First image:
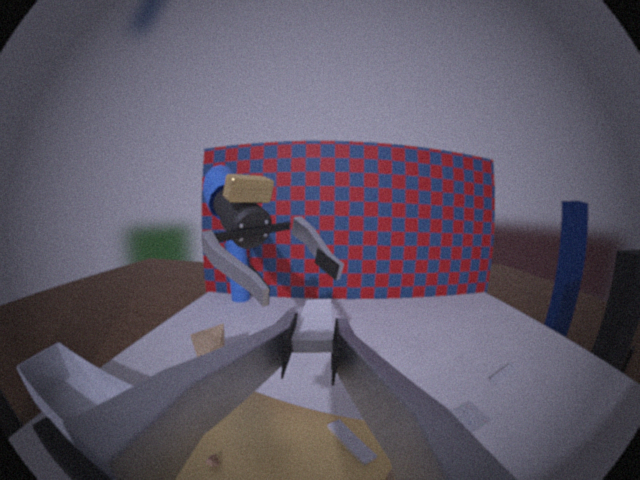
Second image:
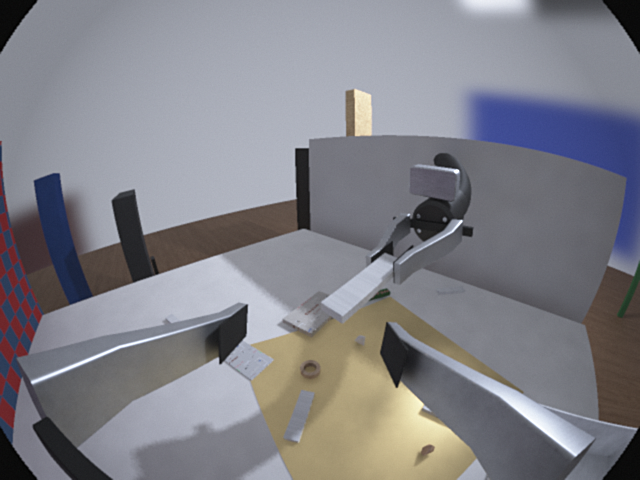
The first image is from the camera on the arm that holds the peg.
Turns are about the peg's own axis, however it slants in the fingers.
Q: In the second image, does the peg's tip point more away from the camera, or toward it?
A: Toward
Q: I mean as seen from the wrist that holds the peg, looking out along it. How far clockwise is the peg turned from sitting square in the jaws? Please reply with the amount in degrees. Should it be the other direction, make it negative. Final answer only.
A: -10
